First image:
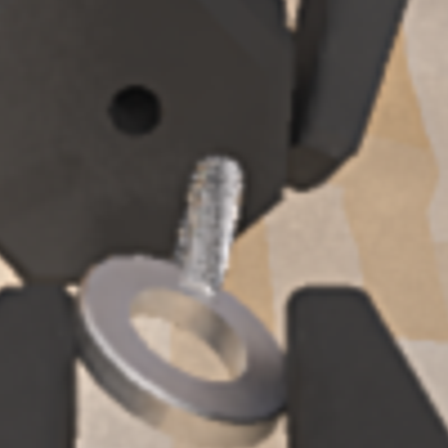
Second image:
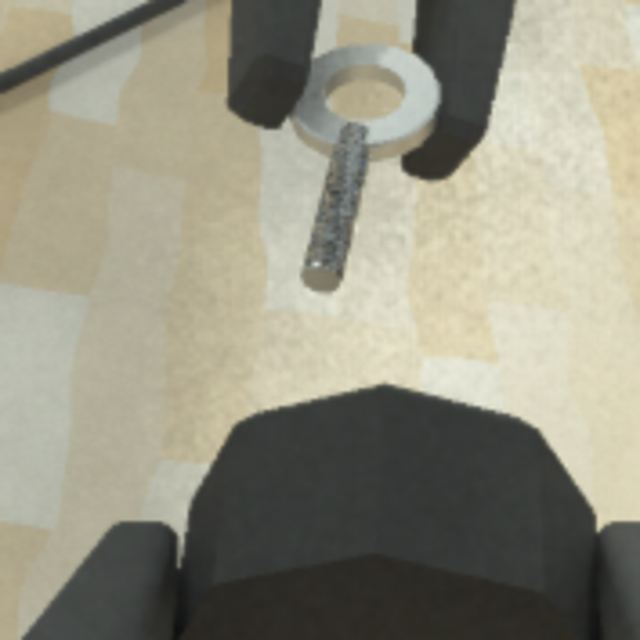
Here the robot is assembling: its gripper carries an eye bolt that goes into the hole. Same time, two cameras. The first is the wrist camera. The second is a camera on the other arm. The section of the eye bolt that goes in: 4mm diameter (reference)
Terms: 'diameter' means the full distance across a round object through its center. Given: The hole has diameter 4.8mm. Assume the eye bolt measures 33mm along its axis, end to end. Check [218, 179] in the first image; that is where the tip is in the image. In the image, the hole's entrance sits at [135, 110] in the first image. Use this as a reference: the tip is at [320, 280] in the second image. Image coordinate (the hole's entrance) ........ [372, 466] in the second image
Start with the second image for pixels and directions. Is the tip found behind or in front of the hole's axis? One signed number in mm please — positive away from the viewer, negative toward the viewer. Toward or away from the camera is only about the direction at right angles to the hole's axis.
-4.0
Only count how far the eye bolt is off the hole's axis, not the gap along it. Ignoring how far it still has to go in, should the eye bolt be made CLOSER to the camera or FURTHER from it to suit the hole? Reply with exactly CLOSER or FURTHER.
FURTHER
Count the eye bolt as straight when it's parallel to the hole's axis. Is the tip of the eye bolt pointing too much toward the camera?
Yes
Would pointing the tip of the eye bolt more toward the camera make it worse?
Yes
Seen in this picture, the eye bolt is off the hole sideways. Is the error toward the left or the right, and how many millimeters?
Toward the left, 5.9 mm
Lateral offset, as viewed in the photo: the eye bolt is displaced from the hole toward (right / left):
Left
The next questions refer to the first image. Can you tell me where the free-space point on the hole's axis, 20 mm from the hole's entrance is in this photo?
[130, 221]
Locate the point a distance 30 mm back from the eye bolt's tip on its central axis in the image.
[171, 393]
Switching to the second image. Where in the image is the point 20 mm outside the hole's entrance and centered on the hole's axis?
[383, 278]
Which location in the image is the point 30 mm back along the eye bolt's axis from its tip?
[373, 65]
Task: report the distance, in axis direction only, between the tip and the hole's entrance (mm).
16.3 mm
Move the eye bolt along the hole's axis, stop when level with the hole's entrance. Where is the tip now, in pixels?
[305, 435]
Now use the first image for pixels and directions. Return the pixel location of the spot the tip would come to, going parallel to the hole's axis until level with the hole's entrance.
[214, 93]
